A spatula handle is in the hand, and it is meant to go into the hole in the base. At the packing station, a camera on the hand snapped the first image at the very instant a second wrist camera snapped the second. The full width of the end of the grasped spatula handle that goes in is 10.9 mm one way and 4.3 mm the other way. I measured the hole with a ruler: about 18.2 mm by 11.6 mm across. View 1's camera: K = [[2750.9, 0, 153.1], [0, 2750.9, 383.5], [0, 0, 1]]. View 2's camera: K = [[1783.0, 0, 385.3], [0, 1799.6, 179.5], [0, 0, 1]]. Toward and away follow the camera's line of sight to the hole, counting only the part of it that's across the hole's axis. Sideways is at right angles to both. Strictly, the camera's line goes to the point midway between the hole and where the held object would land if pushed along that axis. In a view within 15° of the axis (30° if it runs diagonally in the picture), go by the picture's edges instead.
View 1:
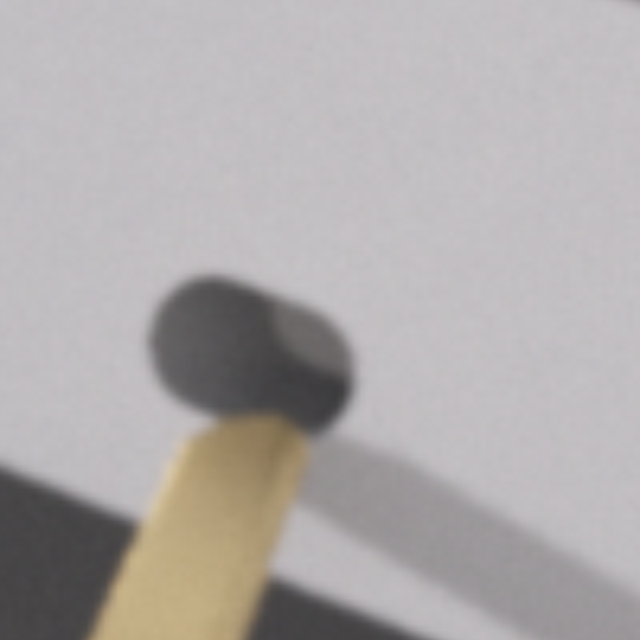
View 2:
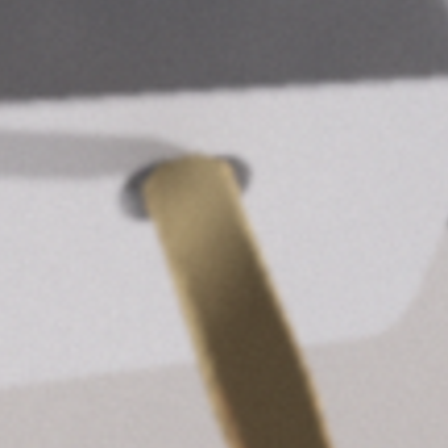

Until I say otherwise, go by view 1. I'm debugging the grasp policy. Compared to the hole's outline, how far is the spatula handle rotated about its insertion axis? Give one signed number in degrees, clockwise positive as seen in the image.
-24°
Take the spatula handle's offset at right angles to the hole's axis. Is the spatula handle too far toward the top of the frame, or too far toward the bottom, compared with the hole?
Too far toward the bottom
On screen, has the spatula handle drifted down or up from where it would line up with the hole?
Down
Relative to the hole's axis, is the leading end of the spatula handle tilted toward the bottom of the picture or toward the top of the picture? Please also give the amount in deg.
up, 20 degrees
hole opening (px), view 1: [250, 359]
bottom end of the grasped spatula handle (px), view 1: [252, 431]
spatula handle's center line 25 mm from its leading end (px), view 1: [190, 584]
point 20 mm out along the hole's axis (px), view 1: [170, 387]
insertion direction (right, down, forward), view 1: [0.34, -0.11, 0.94]
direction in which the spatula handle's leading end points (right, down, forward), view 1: [0.21, -0.44, 0.87]
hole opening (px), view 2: [185, 188]
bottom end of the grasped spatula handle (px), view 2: [181, 165]
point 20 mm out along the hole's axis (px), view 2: [238, 310]
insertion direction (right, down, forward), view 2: [-0.39, -0.72, 0.57]
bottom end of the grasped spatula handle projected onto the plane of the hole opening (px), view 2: [178, 160]
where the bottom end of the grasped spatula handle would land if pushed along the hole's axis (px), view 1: [255, 429]
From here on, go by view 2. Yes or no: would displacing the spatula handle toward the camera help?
No
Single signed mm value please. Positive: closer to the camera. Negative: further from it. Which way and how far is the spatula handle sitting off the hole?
5.8
